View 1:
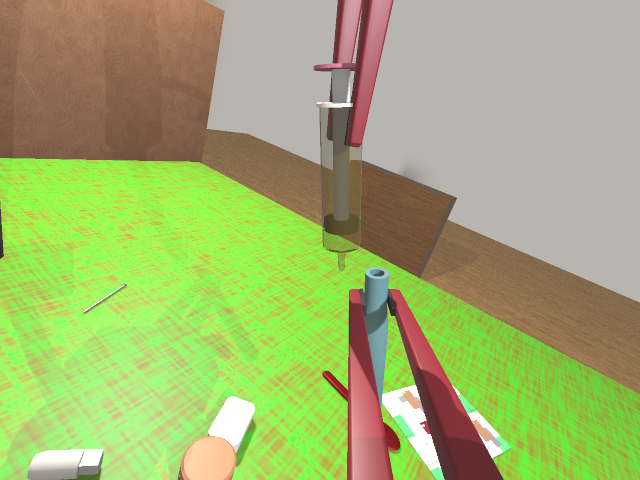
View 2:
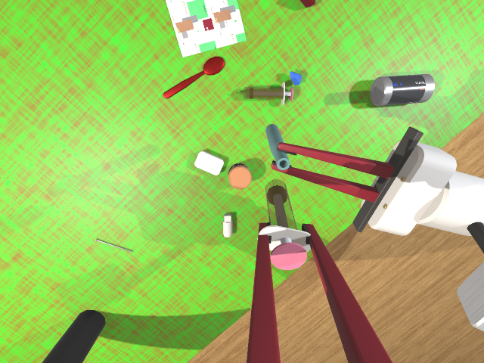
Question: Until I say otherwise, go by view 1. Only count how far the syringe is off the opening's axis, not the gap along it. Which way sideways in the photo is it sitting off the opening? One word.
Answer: left
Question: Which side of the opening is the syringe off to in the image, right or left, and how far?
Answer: Left, 20 mm
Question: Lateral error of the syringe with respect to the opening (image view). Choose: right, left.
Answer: Left
